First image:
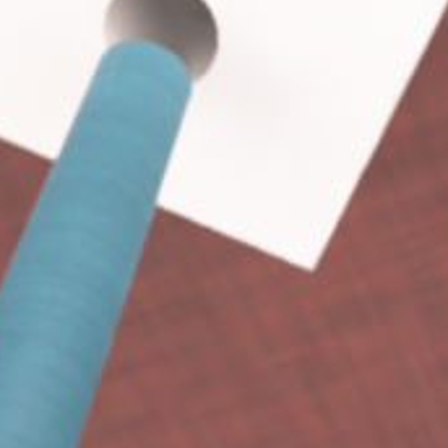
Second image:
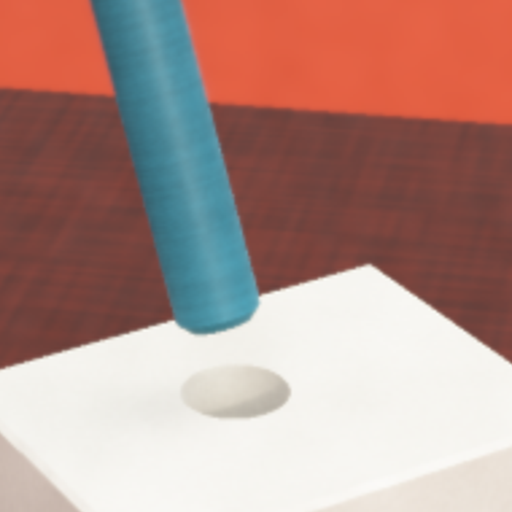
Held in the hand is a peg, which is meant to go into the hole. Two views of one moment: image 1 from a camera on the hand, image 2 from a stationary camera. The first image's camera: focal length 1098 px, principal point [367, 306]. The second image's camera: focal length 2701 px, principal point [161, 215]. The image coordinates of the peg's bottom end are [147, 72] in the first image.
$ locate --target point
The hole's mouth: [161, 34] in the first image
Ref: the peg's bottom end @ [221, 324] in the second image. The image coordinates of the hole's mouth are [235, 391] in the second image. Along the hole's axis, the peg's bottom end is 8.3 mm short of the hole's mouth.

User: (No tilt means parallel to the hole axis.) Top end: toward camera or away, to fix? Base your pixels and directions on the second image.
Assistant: toward
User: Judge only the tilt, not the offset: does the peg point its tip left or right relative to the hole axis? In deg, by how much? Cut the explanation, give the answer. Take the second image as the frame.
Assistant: 14 deg right
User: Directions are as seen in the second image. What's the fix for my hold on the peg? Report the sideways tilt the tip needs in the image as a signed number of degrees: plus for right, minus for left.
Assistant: -14°
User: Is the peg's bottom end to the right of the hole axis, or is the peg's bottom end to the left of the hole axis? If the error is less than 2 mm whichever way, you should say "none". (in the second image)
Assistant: none
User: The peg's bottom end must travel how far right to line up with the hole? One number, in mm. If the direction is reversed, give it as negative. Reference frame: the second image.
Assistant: 1.5
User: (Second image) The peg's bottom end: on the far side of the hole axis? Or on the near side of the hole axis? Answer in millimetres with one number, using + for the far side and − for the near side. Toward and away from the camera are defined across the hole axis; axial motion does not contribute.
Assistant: 1.0
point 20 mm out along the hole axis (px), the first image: [121, 89]
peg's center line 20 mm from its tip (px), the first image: [98, 202]
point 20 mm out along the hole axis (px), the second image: [233, 237]
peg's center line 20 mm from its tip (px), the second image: [177, 159]
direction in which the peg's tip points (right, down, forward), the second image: [0.25, 0.95, 0.18]
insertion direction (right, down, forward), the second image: [0.02, 0.90, 0.44]
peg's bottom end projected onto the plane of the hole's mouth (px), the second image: [222, 387]
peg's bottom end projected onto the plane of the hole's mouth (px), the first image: [162, 51]
